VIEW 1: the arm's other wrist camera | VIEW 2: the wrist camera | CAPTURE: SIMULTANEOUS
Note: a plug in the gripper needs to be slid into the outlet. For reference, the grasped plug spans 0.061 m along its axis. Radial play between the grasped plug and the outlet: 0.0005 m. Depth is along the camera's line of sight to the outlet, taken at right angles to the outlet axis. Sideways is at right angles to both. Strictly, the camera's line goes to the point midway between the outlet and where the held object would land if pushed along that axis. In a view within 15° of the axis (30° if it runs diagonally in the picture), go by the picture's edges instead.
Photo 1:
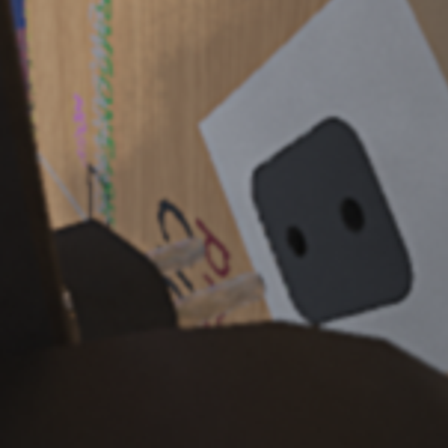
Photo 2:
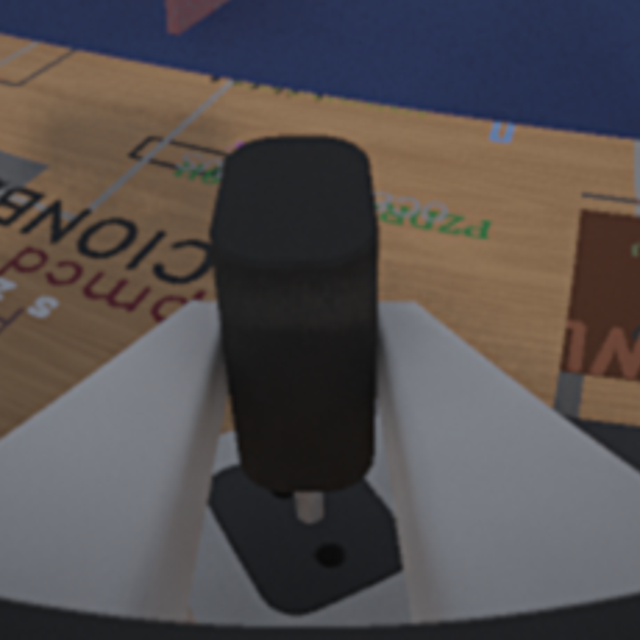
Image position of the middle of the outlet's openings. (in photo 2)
(306, 520)
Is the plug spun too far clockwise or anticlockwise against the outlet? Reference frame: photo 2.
clockwise
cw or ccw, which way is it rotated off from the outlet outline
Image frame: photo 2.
cw
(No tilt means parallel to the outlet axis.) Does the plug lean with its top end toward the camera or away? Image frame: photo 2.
away
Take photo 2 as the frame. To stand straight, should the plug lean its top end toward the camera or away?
toward
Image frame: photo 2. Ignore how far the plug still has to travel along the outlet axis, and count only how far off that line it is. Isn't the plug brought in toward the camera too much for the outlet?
Yes
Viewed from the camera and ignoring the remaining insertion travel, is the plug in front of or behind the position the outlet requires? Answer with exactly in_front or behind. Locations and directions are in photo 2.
in_front
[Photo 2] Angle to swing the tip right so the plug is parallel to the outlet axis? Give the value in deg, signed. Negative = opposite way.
-1
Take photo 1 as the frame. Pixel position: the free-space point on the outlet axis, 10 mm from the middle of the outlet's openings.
(273, 249)
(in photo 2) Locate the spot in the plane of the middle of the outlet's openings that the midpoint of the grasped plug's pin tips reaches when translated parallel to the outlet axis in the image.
(311, 527)
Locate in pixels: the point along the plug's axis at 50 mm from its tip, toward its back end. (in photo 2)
(298, 253)
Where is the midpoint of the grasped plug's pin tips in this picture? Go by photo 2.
(310, 472)
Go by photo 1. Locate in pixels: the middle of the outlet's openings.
(322, 229)
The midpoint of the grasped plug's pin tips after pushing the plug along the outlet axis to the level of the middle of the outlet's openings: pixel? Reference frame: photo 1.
(328, 225)
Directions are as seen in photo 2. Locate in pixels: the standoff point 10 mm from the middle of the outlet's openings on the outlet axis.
(305, 493)
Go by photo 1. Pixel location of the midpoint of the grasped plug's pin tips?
(228, 265)
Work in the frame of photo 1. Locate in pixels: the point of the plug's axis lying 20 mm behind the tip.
(107, 307)
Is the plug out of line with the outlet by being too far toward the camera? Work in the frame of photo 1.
Yes
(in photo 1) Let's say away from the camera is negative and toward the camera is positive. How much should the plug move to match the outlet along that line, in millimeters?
-2.0 mm
